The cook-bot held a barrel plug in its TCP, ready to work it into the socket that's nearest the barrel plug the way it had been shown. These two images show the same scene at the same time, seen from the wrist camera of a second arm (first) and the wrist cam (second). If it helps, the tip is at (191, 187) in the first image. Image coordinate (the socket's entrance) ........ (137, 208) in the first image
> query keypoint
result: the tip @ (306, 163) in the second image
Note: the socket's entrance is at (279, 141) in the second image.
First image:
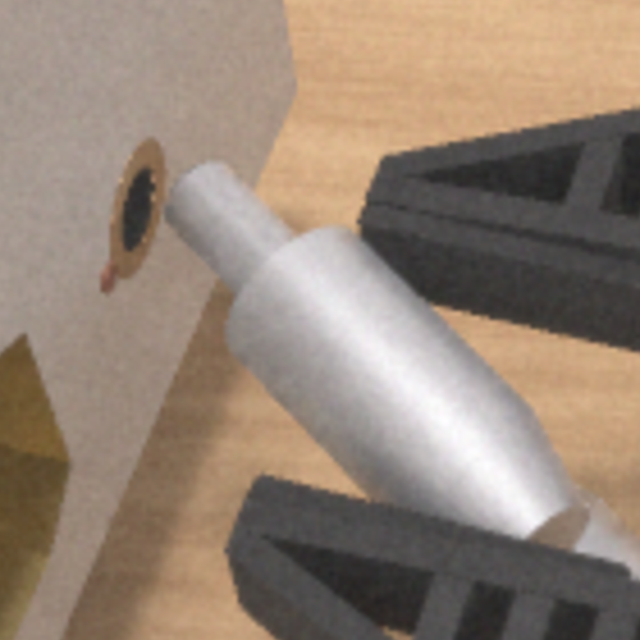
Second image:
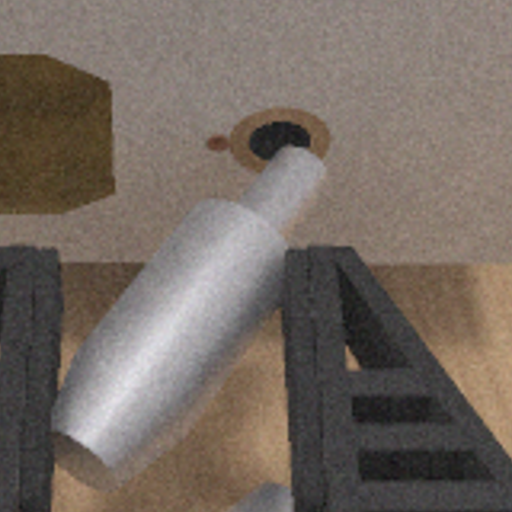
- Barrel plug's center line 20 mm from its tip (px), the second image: (186, 321)
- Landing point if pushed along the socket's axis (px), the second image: (304, 139)
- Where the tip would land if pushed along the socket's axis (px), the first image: (149, 178)
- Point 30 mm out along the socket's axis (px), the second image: (298, 434)
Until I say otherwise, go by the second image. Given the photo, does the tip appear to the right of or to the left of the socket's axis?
Right
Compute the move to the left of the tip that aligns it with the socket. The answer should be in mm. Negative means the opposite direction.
2.3
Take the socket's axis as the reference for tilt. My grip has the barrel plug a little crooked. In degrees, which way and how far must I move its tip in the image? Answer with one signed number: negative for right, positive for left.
33°
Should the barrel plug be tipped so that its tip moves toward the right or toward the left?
Its tip should move toward the left.
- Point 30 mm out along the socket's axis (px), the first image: (583, 311)
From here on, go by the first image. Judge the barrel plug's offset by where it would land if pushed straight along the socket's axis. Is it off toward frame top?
Yes
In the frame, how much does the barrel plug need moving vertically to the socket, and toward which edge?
2.1 mm, toward the bottom edge
